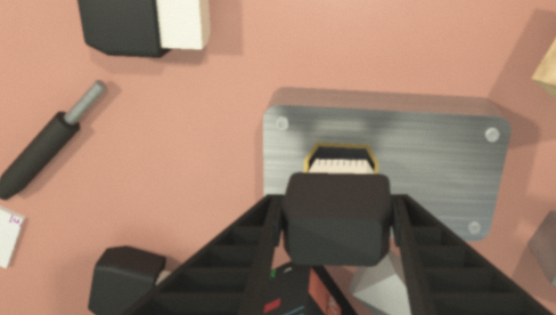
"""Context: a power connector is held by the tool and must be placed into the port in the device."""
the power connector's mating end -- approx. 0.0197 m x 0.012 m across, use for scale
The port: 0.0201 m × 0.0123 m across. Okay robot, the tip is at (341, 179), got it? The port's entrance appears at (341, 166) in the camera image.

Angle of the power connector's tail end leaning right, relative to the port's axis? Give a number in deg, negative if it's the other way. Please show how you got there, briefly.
Tip at (341, 179)
30 mm back along its center line: (335, 236)
If it were straight, that would be at (341, 233)
The difference has a component of 6.0 px left
At about 4.27 px/mm, that's 6.0 / 4.27 = 1.4 mm
Its tail end leans asin(1.4 / 30) = 3° that way, so its tip points right
So: -3
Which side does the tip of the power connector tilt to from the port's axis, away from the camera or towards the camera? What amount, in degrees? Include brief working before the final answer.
Tip at (341, 179)
30 mm back along its center line: (335, 236)
If it were straight, that would be at (341, 233)
The difference has a component of 3.7 px away from the camera
At about 3.69 px/mm, that's 3.7 / 3.69 = 1.0 mm
Its tail end leans asin(1.0 / 30) = 2° that way, so its tip points towards the camera
So: 2 degrees towards
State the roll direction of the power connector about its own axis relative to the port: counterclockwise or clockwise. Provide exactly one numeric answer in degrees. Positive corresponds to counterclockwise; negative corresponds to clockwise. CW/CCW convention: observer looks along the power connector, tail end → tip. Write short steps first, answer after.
Across its tip, its midline runs from (306, 178) to (376, 179)
Matched to the port, that would run from (306, 176) to (376, 181)
So it's rolled about 3° counterclockwise
So: 3
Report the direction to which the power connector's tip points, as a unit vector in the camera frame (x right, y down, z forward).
[0.05, -0.50, 0.87]
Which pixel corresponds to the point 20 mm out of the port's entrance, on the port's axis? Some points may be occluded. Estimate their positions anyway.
(341, 196)
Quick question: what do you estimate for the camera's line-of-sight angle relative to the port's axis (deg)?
23
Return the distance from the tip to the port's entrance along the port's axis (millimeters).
11.2
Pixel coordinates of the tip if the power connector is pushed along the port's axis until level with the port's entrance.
(341, 163)
